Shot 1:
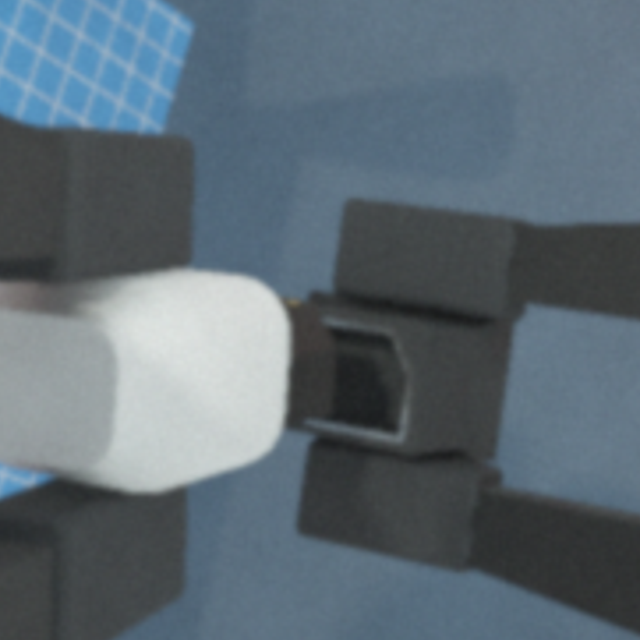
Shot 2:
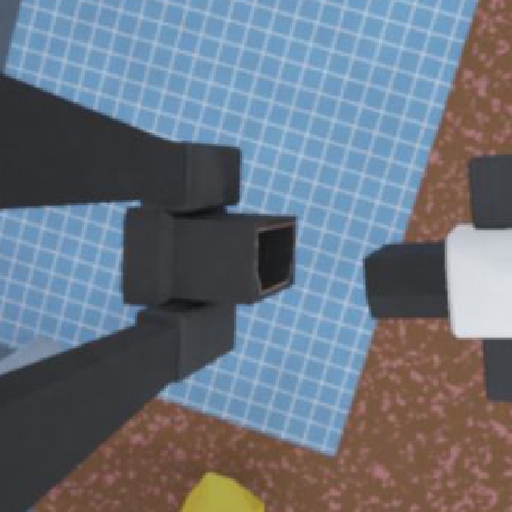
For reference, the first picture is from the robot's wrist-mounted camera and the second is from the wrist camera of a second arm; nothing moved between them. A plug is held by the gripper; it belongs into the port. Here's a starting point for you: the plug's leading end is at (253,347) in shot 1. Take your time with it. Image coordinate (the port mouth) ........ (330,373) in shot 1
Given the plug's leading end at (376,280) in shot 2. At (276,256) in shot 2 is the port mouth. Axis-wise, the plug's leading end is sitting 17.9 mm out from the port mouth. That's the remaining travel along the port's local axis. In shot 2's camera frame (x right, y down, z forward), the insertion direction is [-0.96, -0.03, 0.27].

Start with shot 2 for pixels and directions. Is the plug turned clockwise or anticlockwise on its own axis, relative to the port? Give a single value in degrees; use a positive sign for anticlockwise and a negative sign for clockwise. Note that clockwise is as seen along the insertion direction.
2
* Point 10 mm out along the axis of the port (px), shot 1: (285,373)
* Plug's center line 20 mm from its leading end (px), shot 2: (501,276)
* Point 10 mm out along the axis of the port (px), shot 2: (331,261)
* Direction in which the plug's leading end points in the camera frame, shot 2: [-0.96, 0.07, 0.27]
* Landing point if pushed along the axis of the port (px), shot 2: (274,271)
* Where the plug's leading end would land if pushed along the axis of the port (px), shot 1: (337,350)
